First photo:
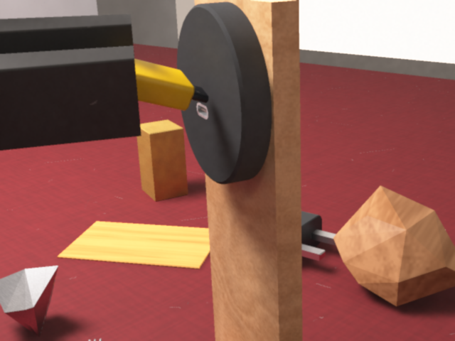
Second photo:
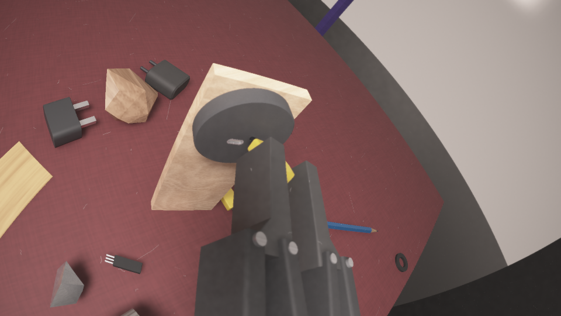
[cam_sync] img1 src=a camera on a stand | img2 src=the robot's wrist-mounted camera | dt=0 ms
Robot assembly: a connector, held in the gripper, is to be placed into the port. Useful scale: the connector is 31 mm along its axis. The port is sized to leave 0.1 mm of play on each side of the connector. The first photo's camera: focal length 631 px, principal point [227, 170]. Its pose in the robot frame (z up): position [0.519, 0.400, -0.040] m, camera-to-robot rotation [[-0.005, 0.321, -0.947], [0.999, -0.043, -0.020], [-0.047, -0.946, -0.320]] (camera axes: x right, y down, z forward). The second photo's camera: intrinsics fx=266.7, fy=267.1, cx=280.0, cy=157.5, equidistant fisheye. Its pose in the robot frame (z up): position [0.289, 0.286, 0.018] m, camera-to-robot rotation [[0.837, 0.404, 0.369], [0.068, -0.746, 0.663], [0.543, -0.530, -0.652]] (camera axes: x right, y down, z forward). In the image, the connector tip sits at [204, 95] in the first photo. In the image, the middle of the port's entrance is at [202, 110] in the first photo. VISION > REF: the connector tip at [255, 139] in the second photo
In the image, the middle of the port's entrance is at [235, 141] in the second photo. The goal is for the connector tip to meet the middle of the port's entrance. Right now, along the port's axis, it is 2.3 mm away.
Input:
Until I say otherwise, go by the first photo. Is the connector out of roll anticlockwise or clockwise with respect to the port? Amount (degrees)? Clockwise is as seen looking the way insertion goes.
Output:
clockwise, 15°
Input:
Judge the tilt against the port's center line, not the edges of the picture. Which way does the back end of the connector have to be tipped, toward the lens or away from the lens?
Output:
Away from the lens
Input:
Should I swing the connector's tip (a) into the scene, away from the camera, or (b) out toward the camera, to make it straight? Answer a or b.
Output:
b
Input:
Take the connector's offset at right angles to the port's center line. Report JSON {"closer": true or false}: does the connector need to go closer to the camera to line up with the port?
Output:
{"closer": false}
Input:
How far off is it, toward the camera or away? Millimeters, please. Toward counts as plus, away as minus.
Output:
+9.8 mm
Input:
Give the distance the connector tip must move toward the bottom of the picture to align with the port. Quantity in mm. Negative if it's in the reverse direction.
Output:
4.8
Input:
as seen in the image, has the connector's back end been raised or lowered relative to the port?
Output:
it's been raised.
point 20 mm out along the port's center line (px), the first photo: [142, 119]
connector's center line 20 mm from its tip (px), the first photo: [144, 81]
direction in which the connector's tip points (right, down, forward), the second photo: [-0.48, -0.62, 0.62]
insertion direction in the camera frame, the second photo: [-0.27, -0.84, 0.46]
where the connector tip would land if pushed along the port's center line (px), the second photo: [254, 136]
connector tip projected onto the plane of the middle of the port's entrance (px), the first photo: [210, 94]
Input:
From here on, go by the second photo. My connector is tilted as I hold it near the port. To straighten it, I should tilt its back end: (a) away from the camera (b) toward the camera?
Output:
a
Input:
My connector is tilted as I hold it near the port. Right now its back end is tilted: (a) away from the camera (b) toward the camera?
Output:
b
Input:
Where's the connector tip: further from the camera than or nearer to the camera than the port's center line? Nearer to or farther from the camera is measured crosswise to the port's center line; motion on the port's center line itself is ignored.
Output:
nearer
